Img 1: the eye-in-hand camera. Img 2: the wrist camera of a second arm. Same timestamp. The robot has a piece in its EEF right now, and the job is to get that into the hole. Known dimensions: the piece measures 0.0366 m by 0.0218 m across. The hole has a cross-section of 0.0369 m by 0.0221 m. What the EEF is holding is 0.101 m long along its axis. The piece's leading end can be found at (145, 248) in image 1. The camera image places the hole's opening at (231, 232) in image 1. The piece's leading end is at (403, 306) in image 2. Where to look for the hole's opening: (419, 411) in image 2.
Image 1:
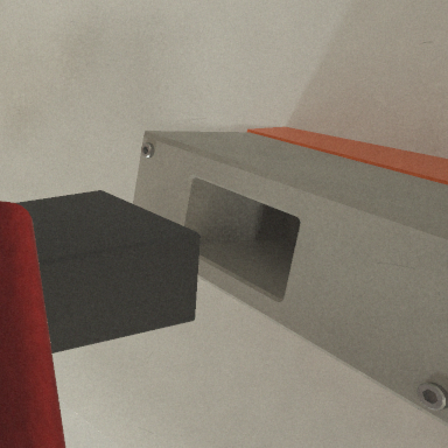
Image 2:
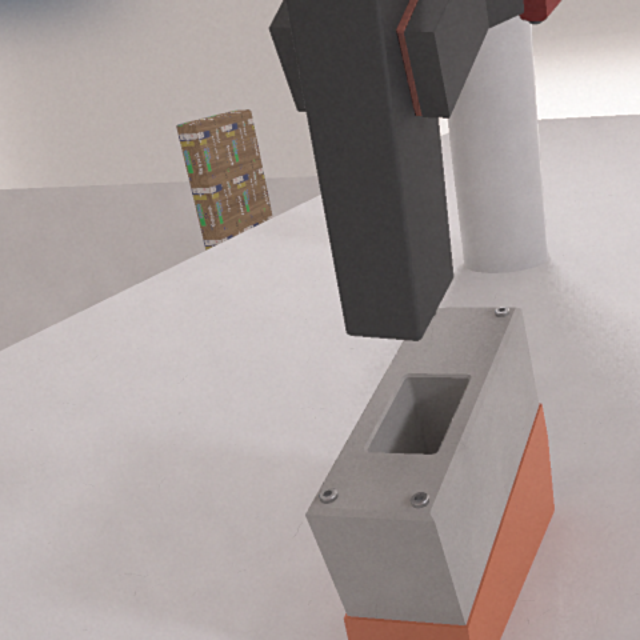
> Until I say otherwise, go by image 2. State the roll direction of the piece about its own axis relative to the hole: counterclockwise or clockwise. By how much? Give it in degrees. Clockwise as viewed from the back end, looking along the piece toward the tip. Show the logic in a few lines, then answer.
Across its tip, its midline runs from (370, 304) to (435, 309)
Matched to the hole, that would run from (371, 303) to (435, 309)
So it's rolled about 2° counterclockwise
Answer: Counterclockwise, 2°

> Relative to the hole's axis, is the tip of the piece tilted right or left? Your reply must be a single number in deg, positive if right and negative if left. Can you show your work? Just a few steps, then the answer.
Tip at (403, 306)
50 mm back along its center line: (380, 141)
If it were straight, that would be at (358, 144)
The difference has a component of 22.2 px right
At about 3.9 px/mm, that's 22.2 / 3.9 = 5.7 mm
Its back end leans asin(5.7 / 50) = 7° that way, so its tip points left
Answer: -7

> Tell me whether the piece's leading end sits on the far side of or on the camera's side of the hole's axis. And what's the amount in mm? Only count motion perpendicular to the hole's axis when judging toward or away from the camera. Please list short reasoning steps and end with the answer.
Image 2: tip at (403, 306), hole at (419, 411)
Image 1: tip at (145, 248), hole at (231, 232)
Let g be the gap along the axis, d the offset away from image 2's camera, and s the offset to the right in image 2
s ≈ 3.6 mm
In image 2 it looks 30.7 mm out along the axis: 0.8 g + 0.59 d = 30.7
In image 1 it looks 19.6 mm out along the axis: 0.72 g - 0.7 d - 0.05 s = 19.6
Solving: g = 33.7 mm, d = 6.4 mm
Answer: Far side, 6.4 mm
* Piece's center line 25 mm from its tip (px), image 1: (59, 264)
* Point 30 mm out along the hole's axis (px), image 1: (140, 236)
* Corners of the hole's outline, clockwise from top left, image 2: (405, 374), (469, 375), (435, 452), (365, 450)
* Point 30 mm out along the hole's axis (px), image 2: (396, 331)
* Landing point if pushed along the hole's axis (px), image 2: (427, 397)
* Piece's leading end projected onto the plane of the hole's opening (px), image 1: (252, 244)
